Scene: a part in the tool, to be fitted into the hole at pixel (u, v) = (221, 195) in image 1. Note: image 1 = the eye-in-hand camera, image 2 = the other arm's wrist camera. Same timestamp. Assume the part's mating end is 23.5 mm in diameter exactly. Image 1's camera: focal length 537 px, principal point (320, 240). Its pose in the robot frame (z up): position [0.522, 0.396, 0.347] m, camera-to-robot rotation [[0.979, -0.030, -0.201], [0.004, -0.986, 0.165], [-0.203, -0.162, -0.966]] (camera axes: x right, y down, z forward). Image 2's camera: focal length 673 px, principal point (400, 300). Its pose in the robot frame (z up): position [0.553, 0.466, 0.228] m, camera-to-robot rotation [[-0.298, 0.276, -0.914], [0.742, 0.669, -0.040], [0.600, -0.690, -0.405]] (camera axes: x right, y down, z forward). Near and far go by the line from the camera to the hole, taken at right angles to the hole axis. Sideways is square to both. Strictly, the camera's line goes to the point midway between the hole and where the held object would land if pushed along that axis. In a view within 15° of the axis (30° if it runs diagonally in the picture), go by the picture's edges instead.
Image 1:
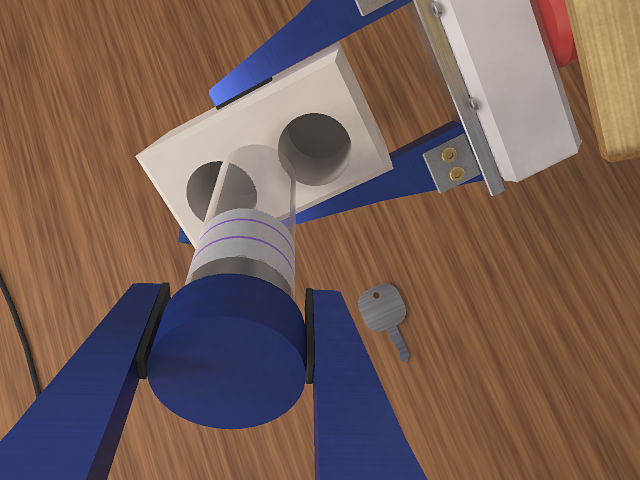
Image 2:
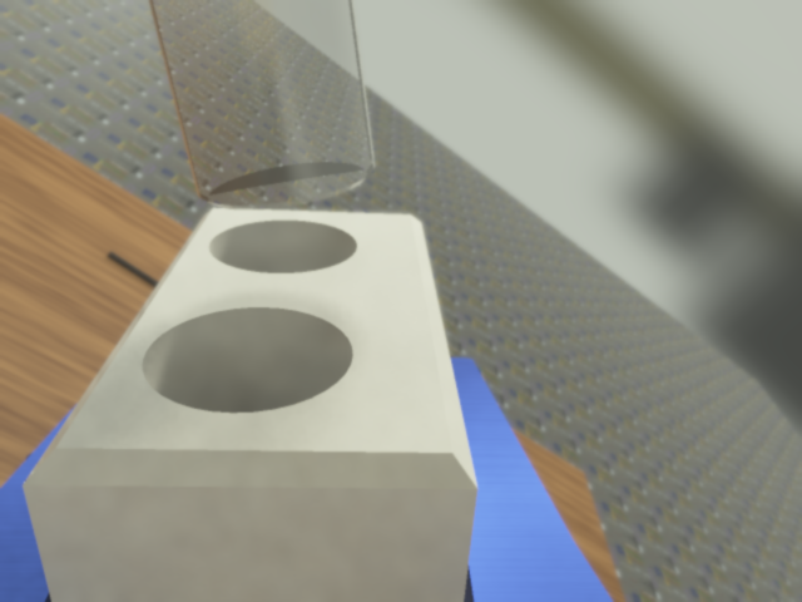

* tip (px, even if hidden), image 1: (257, 179)
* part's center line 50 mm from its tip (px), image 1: (243, 273)
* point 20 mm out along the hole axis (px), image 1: (208, 216)
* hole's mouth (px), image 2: (284, 244)
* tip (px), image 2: (288, 183)
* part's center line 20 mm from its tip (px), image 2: (257, 22)
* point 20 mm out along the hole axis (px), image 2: (280, 123)
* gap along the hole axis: 16 mm
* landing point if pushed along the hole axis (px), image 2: (291, 292)
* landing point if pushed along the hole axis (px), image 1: (264, 164)

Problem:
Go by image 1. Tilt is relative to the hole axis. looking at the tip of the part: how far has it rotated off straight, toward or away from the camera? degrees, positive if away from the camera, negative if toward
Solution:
-5°

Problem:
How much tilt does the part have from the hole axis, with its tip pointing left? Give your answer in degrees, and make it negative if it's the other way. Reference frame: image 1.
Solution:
8

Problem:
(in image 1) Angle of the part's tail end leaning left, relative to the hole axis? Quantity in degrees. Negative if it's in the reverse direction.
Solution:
-8

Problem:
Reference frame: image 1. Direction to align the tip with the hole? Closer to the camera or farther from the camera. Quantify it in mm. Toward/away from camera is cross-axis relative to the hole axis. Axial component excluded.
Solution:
farther, 17 mm

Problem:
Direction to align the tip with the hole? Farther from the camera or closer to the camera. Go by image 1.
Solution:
farther

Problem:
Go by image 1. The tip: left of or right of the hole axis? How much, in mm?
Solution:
right, 7 mm

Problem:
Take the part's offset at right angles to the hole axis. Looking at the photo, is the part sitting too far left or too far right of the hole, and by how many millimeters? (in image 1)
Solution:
Too far right, 7 mm
